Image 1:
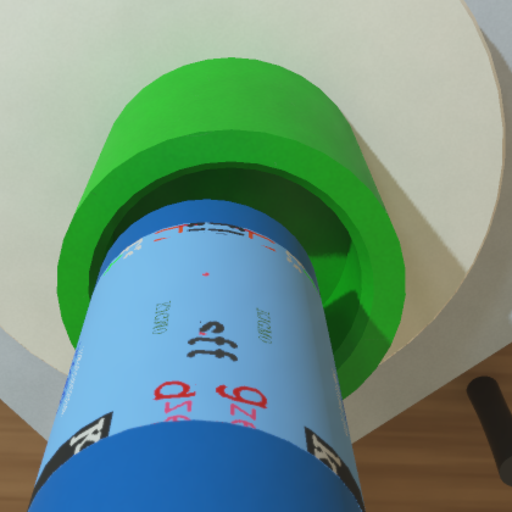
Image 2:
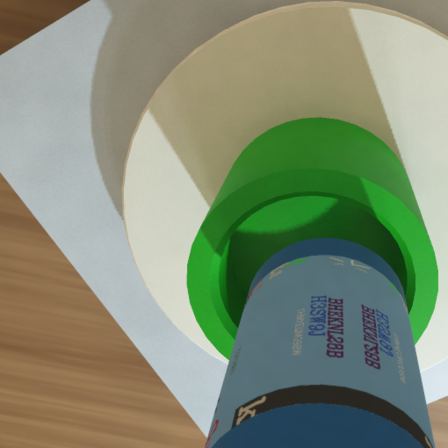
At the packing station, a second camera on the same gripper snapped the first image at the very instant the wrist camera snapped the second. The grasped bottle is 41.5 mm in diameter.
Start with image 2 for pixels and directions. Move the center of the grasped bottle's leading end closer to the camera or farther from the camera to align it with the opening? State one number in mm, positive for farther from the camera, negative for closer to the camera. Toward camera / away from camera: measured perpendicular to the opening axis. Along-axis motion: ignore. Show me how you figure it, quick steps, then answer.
Image 2: leading end at (326, 305), opening at (312, 287)
Image 1: leading end at (207, 295), opening at (230, 294)
Let g be the gap along the axis, d the offset away from image 2's camera, and s the offset to the right in image 2
s ≈ 3.9 mm
In image 2 it looks 4.5 mm out along the axis: 0.51 g + 0.86 d - 0.02 s = 4.5
In image 1 it looks 0.3 mm out along the axis: 0.51 g - 0.85 d + 0.13 s = 0.3
Solving: g = 4.3 mm, d = 2.8 mm
Answer: -2.8

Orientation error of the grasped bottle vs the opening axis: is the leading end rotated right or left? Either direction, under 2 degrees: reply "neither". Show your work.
Leading end at (326, 305)
30 mm back along its center line: (323, 381)
If it were straight, that would be at (324, 381)
The difference has a component of 0.8 px left
At about 4.64 px/mm, that's 0.8 / 4.64 = 0.2 mm
Its rear end leans asin(0.2 / 30) = 0° that way
Answer: neither

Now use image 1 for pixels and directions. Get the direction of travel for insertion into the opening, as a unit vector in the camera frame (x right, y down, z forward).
[0.02, -0.35, 0.94]

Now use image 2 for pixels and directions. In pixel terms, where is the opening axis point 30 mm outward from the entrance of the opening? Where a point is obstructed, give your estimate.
(307, 357)

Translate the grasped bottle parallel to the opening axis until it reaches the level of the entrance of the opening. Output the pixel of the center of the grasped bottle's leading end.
(326, 297)

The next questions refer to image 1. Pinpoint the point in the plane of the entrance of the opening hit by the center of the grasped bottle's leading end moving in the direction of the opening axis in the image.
(208, 284)

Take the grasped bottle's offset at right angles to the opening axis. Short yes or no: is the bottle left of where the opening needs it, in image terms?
Yes

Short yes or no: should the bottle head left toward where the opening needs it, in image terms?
No
